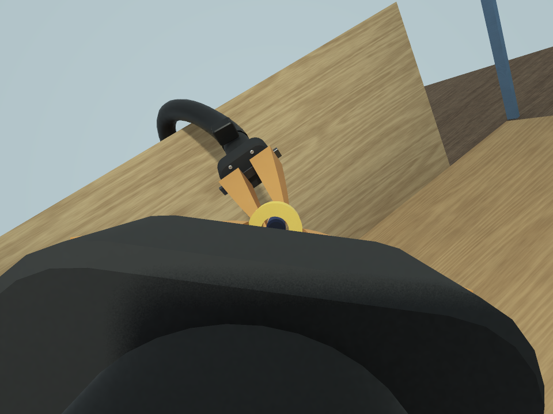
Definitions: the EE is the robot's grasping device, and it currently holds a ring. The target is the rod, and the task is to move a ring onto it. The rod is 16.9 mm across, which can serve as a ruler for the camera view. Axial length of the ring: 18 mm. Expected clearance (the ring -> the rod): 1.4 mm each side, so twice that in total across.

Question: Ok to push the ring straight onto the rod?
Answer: Not yet. Move the ring 6 mm down in the image. Then push it straight on.
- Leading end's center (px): (276, 225)
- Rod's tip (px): (275, 229)
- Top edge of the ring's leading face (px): (275, 201)
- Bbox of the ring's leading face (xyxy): [251, 201, 301, 250]
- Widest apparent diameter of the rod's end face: 15 px
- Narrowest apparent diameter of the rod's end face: 15 px
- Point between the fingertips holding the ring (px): (275, 229)
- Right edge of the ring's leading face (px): (301, 226)
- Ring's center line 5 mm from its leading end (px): (275, 227)
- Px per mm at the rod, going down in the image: 1.2
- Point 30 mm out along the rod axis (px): (274, 237)
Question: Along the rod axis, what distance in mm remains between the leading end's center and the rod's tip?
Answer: Unclear from nearly end-on: probably 15 to 37 mm. A look from the side would settle it.
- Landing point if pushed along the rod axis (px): (276, 222)
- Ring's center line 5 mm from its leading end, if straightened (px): (275, 227)
